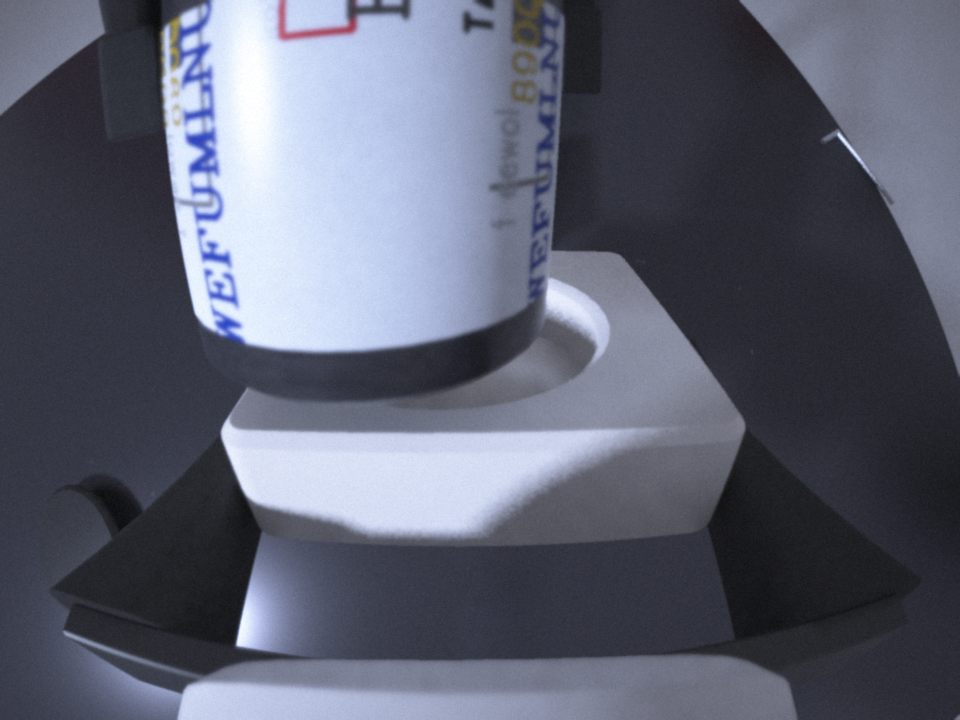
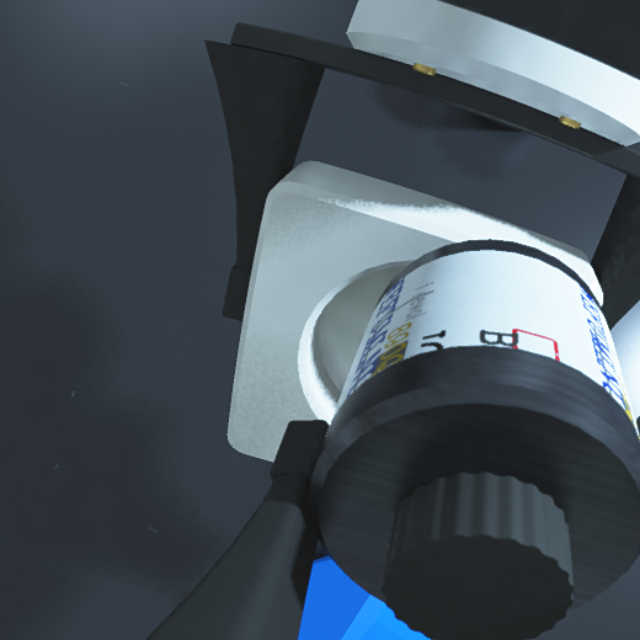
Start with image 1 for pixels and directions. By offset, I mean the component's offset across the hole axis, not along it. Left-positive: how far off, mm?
14 mm
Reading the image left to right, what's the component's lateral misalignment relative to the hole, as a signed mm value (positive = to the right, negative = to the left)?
-14 mm
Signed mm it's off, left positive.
14 mm
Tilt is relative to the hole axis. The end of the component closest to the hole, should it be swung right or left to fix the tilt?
It should be swung right.
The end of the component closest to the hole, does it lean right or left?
It leans left.
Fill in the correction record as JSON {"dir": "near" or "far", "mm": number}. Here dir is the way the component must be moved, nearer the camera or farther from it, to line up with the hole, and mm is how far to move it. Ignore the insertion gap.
{"dir": "far", "mm": 17}
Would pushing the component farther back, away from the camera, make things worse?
No
